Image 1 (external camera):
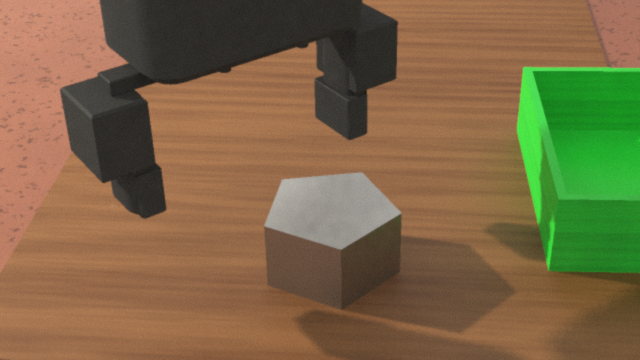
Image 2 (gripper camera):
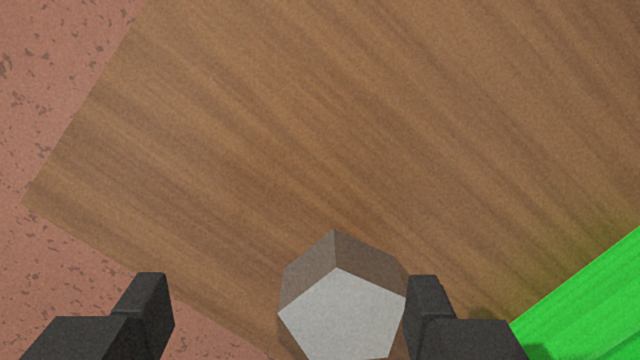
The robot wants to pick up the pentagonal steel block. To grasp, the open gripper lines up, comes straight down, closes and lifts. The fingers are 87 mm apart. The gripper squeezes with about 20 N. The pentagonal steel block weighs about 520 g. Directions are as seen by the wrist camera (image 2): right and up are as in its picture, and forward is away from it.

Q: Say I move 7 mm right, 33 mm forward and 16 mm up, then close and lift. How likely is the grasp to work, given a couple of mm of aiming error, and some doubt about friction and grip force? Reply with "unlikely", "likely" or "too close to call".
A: unlikely

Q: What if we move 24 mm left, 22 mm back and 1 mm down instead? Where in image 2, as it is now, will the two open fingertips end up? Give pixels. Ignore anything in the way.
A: (67, 326) and (344, 328)

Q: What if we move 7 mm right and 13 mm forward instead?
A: (202, 290) and (415, 292)

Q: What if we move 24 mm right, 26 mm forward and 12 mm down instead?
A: (248, 308) and (444, 309)

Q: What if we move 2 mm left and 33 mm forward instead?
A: (195, 277) and (384, 279)
